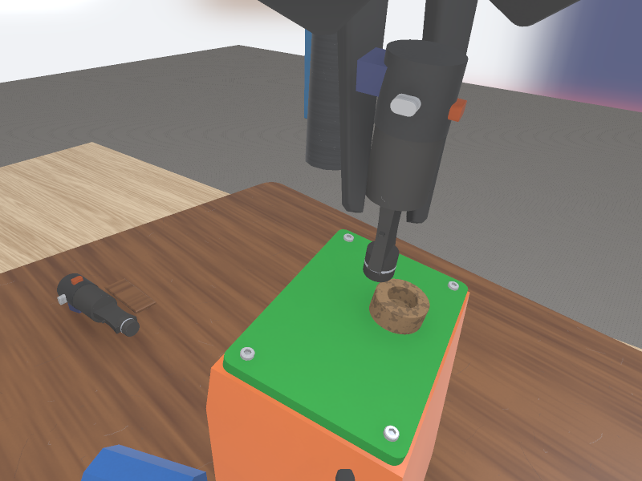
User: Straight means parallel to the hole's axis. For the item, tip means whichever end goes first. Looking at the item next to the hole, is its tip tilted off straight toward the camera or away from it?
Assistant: Its tip is tilted off away from the camera.
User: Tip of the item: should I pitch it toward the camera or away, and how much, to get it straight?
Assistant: Toward, 4°
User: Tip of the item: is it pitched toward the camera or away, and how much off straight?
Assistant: Away, 4°
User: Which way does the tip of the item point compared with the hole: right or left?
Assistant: Right
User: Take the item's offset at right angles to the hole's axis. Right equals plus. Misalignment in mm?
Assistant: -10.0 mm
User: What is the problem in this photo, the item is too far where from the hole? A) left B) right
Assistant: A
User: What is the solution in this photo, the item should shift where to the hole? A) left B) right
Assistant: B
